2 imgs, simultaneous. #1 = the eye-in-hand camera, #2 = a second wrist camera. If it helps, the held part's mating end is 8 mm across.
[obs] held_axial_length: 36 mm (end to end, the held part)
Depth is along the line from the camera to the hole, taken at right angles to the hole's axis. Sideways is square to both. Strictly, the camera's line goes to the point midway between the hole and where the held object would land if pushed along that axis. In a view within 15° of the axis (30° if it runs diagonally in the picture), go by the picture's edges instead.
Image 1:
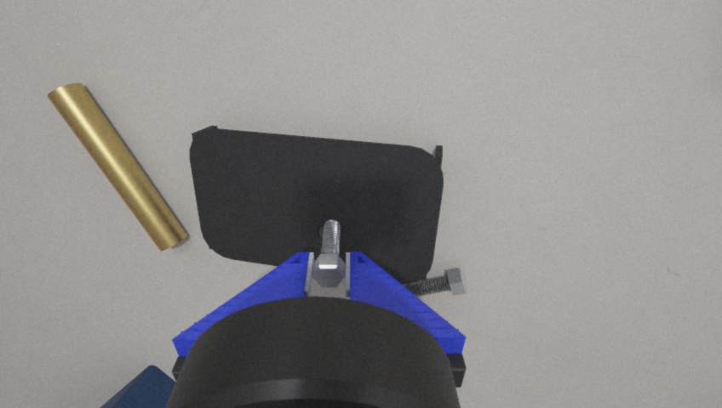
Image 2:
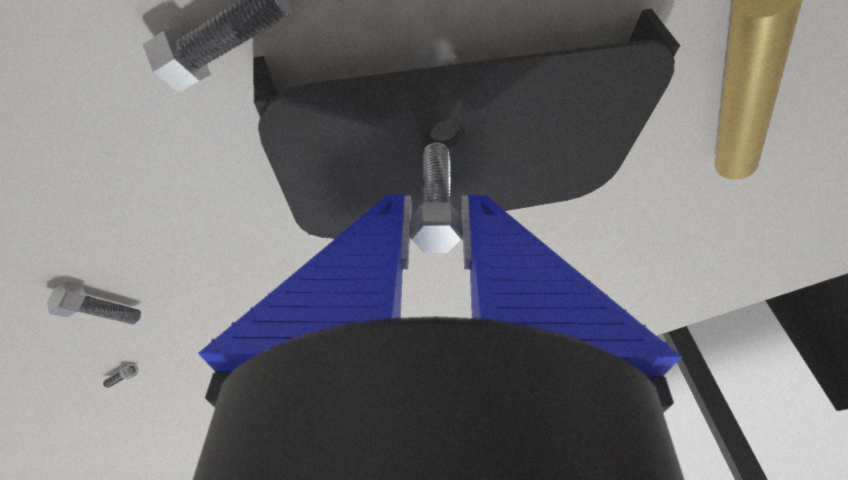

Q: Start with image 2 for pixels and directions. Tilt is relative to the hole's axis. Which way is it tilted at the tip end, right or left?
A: right
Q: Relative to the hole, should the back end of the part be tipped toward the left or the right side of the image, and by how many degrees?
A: Toward the right side, 10.1 degrees
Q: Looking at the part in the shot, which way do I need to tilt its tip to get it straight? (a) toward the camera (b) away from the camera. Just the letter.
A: a
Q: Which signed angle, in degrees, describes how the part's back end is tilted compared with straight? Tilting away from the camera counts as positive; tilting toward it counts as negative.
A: -11.6°
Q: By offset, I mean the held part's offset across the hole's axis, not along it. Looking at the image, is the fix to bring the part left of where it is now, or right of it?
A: The fix is to bring it right.
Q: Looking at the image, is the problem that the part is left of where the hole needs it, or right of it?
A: It's left of it.
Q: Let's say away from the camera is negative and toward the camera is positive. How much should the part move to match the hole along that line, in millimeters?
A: +5.0 mm
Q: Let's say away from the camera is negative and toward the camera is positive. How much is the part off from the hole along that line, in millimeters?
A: -5.0 mm
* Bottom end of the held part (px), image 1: (332, 225)
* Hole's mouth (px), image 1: (326, 234)
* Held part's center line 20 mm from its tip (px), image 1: (330, 253)
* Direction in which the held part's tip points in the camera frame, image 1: [-0.02, -0.55, 0.83]
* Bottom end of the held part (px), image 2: (436, 152)
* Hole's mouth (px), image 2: (445, 134)
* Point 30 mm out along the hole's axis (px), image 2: (471, 215)
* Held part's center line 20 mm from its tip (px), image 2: (436, 197)
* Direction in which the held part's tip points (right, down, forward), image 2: [0.02, -0.77, 0.63]
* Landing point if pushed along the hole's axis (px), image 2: (435, 149)
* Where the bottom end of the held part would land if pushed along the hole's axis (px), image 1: (332, 224)
